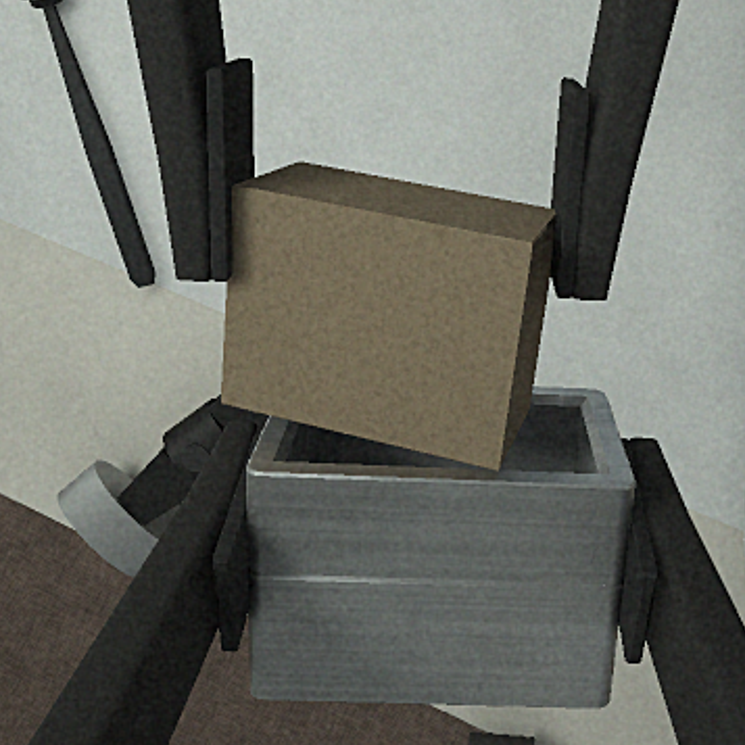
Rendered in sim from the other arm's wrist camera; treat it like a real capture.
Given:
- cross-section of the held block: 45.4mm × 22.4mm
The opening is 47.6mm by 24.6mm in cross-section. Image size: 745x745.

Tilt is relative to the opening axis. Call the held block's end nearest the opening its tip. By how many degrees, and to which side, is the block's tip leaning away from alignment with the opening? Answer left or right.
4.0 degrees, left

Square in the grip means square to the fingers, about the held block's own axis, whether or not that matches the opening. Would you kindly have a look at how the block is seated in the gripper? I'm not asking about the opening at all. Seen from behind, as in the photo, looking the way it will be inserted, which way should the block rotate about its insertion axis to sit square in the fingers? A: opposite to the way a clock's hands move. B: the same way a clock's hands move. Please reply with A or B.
A

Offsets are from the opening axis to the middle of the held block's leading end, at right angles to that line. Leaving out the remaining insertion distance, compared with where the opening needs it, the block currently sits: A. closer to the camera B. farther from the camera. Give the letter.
B

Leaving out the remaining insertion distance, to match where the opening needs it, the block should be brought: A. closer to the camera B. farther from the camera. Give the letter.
A

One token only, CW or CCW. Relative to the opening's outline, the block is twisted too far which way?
CW

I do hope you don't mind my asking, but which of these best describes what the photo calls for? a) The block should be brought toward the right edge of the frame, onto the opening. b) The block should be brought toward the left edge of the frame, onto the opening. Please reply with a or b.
a
